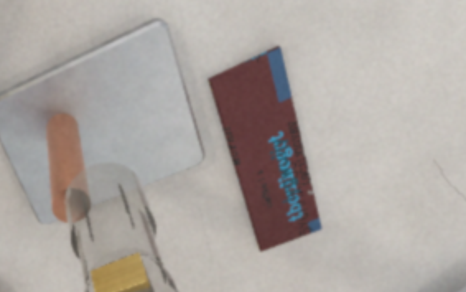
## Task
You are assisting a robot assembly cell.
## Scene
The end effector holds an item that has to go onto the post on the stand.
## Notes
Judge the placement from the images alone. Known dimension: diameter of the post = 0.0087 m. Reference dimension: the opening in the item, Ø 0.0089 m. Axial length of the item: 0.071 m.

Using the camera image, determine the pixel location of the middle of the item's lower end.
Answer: (103, 198)

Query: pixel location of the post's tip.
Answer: (71, 205)

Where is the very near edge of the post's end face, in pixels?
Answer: (68, 188)

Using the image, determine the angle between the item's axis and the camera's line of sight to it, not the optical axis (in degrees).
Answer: 28 deg

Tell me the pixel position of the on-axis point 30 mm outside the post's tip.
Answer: (80, 284)

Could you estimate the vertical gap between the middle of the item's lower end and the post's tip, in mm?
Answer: 2.3 mm

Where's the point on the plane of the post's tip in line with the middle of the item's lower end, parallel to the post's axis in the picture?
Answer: (102, 193)

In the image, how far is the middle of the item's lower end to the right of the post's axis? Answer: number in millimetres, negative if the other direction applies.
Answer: 7.1

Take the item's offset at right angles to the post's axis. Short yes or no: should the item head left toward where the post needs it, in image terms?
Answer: Yes

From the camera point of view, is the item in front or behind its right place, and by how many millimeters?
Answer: In front, 1.5 mm

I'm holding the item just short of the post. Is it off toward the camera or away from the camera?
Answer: It's off toward the camera.

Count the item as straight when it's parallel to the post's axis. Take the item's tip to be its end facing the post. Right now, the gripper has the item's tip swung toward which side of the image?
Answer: Left

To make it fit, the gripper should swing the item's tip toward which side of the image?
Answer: Right

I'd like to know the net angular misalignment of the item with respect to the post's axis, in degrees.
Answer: 2 deg
